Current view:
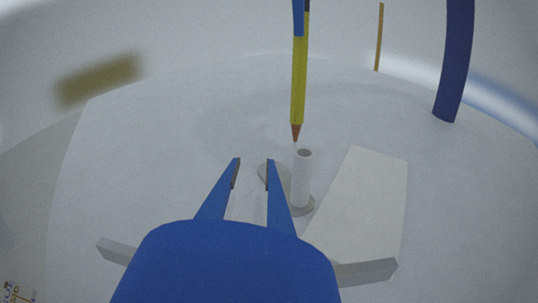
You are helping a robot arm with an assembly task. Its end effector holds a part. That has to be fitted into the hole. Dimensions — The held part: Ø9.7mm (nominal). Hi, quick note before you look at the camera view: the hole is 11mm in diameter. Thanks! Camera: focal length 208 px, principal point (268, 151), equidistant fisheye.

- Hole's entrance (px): (304, 151)
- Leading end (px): (294, 147)
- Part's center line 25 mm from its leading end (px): (296, 114)
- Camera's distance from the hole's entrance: 15.3 cm
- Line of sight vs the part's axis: 63 deg
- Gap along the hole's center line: 2.4 mm
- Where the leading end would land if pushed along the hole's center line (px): (294, 150)

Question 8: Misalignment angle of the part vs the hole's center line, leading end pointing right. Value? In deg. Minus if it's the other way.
-1

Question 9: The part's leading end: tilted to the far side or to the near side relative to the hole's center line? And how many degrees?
6 deg to the near side

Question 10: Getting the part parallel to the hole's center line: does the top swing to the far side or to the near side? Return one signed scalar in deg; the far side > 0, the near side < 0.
-6

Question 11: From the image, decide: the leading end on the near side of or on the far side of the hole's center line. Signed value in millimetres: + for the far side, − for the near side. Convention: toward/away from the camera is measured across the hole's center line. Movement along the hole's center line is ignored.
1.3
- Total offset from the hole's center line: 7.7 mm
